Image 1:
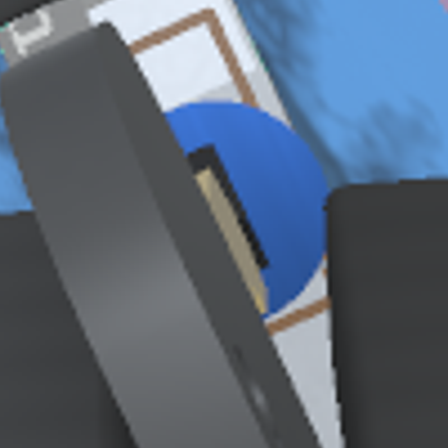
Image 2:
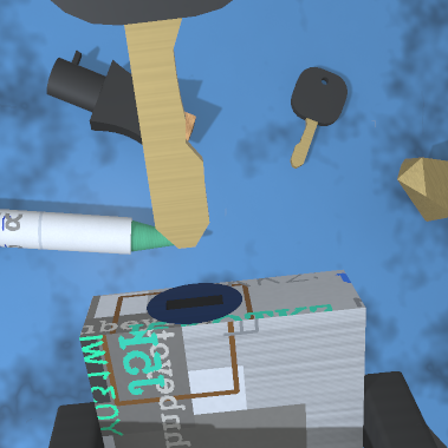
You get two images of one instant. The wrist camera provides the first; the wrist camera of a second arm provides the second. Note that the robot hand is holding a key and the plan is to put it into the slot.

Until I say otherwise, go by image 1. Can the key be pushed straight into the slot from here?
Yes. It's lined up and straight, so slide it straight in.

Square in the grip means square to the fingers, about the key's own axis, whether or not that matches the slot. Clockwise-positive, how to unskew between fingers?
+20°

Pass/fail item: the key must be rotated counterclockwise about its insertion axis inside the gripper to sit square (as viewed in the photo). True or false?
False

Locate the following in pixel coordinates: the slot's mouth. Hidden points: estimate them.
(215, 215)

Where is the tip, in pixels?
(215, 234)

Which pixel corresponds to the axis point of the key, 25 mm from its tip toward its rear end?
(213, 310)

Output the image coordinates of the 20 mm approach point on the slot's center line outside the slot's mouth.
(217, 265)

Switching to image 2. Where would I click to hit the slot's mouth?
(194, 302)

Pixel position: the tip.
(186, 244)

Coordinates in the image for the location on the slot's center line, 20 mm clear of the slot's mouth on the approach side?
(175, 154)

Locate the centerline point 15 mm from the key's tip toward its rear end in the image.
(171, 125)

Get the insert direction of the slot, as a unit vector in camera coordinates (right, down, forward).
[0.10, 0.86, 0.50]

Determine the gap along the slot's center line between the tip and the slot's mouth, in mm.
8.5

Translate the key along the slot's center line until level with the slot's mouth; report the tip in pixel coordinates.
(194, 302)

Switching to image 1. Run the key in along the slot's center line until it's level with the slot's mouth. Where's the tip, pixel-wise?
(215, 215)

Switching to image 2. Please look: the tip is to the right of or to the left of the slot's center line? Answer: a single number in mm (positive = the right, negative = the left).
0.0
